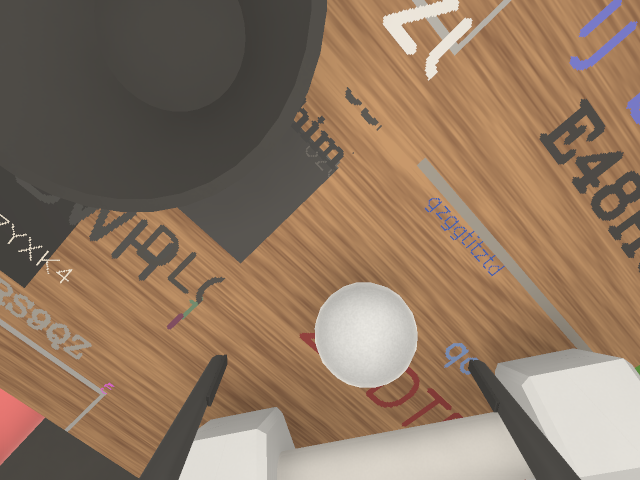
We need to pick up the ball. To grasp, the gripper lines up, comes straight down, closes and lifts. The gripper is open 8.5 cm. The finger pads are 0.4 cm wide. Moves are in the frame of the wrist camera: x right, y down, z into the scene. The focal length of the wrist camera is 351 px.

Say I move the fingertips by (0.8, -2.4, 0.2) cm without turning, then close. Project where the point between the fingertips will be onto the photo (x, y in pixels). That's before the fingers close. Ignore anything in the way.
(368, 291)

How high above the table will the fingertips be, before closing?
2.1 cm

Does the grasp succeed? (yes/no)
no
